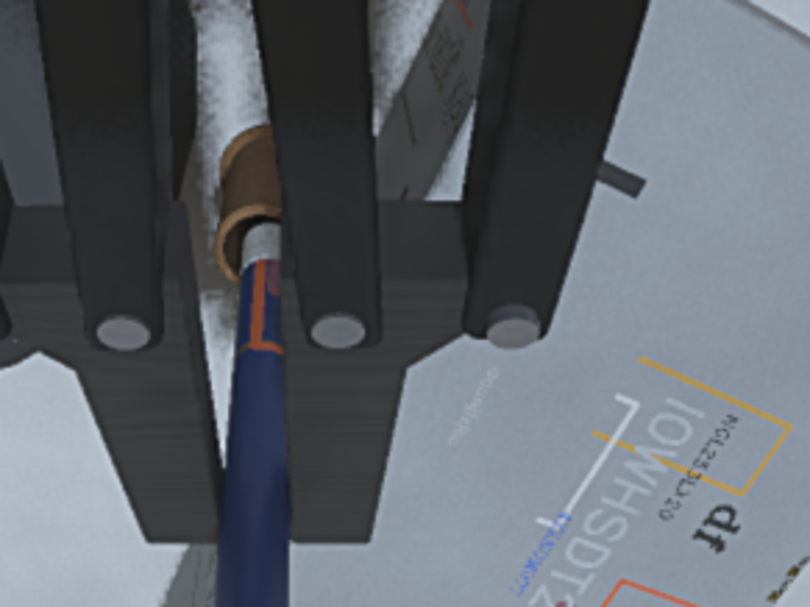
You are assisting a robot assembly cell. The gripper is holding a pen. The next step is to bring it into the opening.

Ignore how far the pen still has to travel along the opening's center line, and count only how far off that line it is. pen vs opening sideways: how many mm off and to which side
1 mm, right
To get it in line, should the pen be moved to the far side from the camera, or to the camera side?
To the far side from the camera, 3 mm.
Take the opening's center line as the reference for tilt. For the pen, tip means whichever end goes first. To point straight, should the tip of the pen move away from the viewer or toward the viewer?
away
